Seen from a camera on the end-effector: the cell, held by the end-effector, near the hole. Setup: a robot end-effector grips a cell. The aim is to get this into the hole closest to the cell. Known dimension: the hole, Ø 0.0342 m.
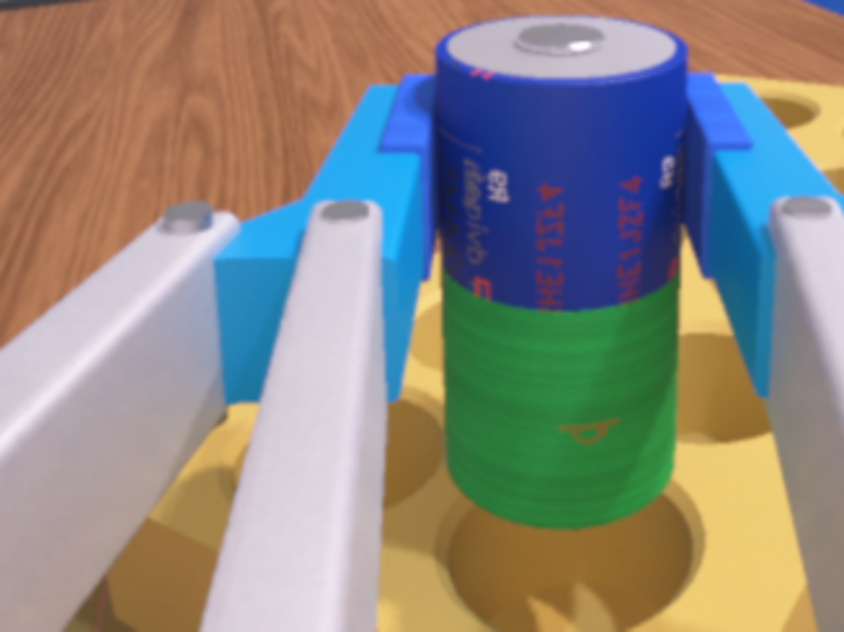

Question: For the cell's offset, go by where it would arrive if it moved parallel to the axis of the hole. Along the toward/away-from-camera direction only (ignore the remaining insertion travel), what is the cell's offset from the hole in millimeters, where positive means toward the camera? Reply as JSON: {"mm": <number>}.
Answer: {"mm": -7.6}
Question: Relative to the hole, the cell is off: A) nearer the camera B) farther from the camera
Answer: B
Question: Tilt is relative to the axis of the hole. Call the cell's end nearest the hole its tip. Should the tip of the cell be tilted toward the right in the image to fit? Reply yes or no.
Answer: yes
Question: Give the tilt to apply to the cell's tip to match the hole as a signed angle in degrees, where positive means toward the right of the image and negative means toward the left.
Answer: +4°
